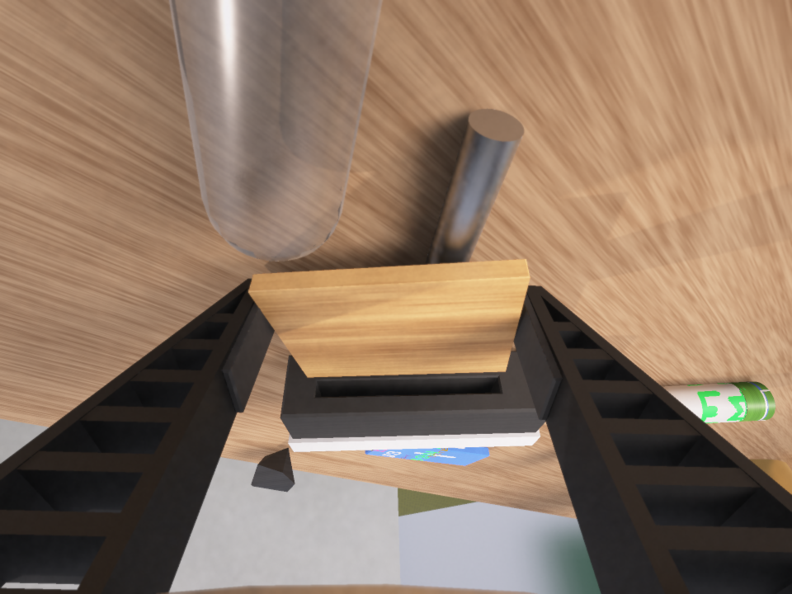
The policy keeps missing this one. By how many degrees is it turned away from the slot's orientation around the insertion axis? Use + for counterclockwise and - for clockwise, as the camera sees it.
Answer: -3°

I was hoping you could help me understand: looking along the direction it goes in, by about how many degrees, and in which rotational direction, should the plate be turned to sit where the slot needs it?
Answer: 3° counterclockwise

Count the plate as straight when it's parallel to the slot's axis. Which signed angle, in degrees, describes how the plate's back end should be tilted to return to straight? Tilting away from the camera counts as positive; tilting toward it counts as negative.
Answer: +2°

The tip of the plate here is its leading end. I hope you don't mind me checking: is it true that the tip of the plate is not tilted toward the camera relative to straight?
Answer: Yes

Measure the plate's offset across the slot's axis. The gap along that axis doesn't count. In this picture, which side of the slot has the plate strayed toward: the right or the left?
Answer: It has strayed toward the left.

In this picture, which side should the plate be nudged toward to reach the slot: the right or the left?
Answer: It should be nudged toward the right.

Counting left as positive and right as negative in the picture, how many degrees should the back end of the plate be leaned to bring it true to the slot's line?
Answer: -7°

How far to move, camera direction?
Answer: 1 mm toward the camera.
